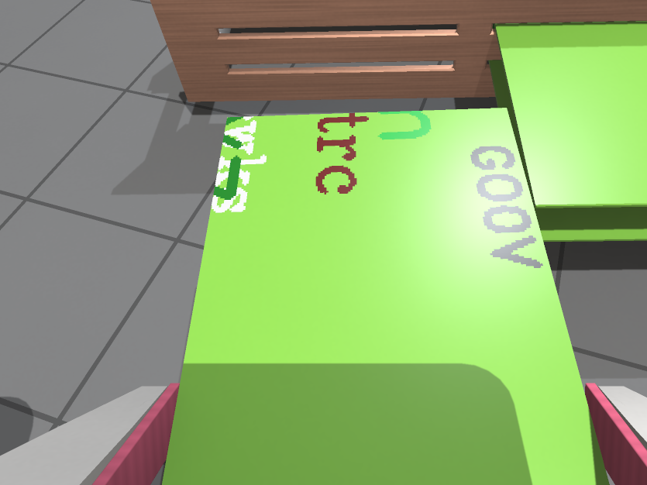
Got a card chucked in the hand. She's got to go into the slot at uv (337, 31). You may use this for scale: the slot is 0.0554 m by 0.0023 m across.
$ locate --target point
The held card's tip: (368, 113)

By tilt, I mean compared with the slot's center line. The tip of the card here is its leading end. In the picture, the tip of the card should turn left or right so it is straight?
right
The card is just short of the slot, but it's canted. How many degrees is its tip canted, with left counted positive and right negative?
+3°
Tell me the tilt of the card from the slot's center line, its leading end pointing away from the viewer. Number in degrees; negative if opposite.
-1
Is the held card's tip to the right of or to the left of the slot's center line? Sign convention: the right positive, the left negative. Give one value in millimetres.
7
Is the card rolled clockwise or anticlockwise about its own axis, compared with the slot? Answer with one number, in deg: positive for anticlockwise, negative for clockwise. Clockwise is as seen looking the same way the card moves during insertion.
-1
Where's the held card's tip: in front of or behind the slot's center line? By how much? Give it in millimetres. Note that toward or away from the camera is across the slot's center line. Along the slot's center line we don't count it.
in front, 2 mm
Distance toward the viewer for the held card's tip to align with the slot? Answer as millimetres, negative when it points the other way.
-2
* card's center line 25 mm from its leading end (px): (373, 218)
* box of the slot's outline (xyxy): [216, 25, 457, 37]
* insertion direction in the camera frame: [0.00, -0.77, 0.64]
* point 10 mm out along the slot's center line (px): (334, 58)
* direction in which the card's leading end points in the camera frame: [-0.05, -0.78, 0.63]
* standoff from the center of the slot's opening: 29 mm
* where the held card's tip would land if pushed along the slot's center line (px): (369, 24)
